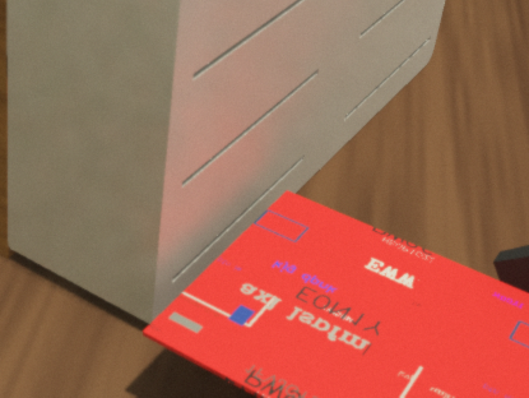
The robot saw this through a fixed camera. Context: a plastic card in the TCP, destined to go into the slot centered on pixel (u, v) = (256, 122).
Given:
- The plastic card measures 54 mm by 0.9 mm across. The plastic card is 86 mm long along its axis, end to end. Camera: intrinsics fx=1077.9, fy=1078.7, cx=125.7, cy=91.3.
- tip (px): [220, 255]
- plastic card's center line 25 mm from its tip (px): [338, 311]
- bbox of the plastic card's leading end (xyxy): [146, 193, 283, 330]
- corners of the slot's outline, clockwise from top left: [185, 179], [316, 70], [315, 75], [184, 185]
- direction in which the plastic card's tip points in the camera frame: [-0.82, -0.34, 0.47]
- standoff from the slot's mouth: 6.5 mm
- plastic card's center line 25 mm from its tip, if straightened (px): [338, 312]
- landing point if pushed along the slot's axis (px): [192, 242]
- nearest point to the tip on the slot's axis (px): [284, 134]

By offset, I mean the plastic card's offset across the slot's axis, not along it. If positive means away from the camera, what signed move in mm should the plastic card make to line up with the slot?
+5.5 mm

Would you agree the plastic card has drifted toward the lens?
Yes

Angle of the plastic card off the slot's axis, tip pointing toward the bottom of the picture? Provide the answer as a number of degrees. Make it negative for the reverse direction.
0

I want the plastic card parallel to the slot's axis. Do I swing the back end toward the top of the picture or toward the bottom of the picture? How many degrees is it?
0°

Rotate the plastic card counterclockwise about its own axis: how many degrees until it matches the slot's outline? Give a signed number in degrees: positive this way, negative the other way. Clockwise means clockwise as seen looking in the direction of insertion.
1

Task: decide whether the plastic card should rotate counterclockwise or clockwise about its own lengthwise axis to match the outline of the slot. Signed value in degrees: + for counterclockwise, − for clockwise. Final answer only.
1
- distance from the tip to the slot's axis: 27.2 mm
